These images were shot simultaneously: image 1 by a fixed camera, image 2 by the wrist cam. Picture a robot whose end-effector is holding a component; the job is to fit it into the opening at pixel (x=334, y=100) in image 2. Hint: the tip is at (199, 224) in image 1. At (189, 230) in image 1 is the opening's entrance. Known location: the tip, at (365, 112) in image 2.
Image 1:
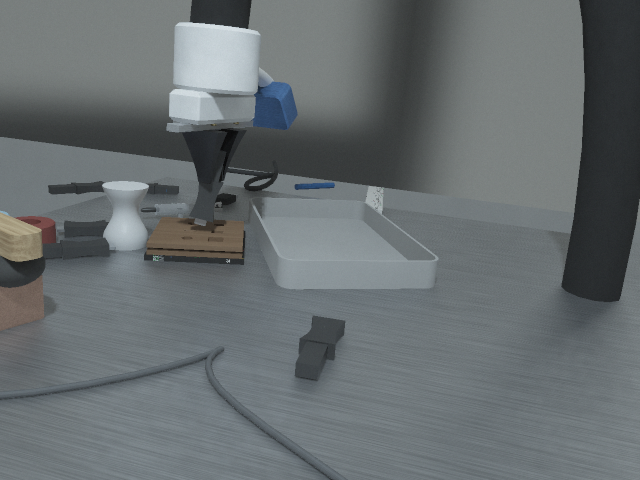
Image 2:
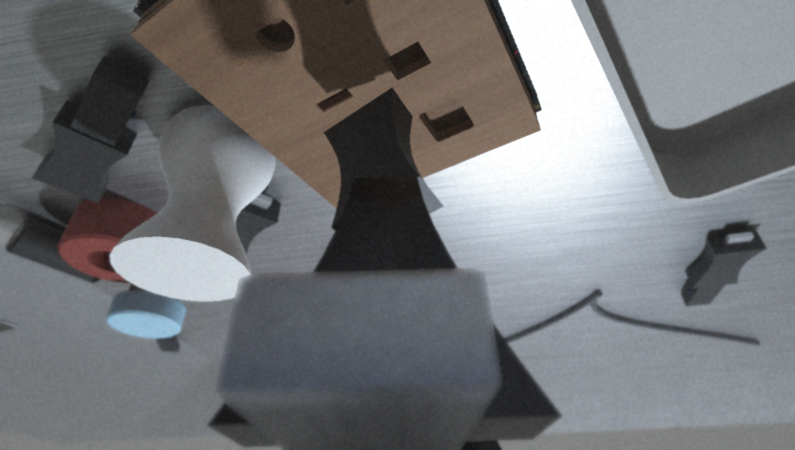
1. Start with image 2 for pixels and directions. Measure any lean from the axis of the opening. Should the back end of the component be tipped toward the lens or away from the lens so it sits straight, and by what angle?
Away from the lens, 10°
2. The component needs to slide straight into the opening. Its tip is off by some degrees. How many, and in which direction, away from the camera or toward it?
10 degrees, away from the camera.
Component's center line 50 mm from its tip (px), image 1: (214, 169)
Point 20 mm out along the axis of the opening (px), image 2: (328, 151)
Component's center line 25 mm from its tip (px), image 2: (377, 169)
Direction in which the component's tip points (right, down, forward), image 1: [-0.28, 0.94, 0.19]
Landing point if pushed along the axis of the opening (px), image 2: (366, 96)
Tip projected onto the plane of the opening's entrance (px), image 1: (199, 232)
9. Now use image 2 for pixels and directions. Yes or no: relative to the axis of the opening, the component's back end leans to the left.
No
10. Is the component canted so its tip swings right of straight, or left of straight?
Left
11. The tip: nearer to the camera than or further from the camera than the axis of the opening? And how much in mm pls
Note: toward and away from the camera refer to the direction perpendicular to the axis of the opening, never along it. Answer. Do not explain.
Nearer, 2.8 mm
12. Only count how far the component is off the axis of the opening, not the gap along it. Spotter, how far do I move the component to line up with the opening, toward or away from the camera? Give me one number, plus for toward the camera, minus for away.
-2.8 mm
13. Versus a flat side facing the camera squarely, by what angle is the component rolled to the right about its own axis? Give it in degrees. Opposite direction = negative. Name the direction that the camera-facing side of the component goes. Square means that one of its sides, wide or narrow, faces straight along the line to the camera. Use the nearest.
-24
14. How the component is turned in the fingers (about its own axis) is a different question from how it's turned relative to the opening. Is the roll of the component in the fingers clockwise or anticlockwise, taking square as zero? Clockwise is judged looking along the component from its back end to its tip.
Anticlockwise
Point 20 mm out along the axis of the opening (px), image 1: (190, 208)
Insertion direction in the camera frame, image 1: [-0.09, 0.96, 0.27]
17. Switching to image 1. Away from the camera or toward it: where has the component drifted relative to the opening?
Toward it
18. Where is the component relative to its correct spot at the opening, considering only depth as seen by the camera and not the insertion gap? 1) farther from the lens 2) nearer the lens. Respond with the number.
2
